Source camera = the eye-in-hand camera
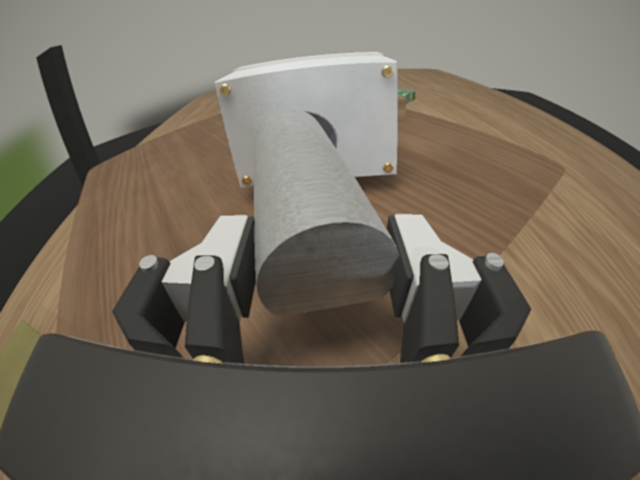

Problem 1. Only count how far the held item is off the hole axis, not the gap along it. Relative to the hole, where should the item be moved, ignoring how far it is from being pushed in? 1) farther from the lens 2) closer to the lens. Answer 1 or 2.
1
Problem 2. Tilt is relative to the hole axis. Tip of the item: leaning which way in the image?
Left
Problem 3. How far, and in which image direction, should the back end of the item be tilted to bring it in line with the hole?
11° to the left
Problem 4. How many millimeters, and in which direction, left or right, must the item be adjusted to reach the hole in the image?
7.7 mm, right
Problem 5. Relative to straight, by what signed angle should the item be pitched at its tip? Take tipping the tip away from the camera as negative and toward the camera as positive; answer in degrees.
+3°
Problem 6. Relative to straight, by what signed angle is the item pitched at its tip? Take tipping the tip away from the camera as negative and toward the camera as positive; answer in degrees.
-3°
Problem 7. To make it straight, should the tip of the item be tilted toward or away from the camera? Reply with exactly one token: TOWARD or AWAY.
TOWARD
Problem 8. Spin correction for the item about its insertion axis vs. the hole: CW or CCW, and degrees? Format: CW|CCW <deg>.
CCW 5
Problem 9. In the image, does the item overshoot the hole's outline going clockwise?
Yes.
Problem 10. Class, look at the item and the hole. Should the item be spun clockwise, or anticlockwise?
anticlockwise
